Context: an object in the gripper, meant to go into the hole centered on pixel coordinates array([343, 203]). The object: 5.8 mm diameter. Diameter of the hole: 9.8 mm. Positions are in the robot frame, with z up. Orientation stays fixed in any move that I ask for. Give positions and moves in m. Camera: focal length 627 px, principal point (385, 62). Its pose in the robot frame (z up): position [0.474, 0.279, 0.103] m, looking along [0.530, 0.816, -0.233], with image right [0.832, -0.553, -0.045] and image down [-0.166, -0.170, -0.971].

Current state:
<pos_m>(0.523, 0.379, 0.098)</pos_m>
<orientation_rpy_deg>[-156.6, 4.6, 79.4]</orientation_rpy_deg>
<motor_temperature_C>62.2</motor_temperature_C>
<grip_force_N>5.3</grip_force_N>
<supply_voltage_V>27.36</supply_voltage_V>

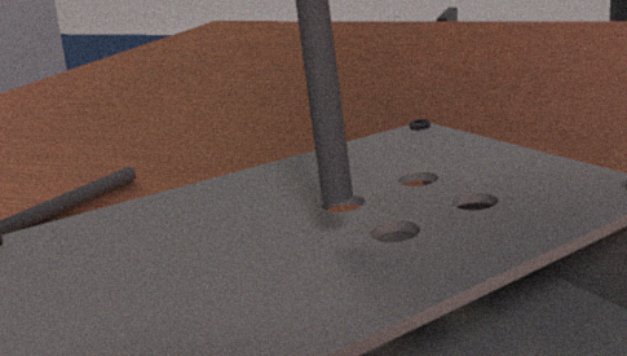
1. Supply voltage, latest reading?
27.36 V
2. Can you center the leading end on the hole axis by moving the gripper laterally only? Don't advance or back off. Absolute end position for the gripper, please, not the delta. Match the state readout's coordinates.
(0.534, 0.399, 0.096)
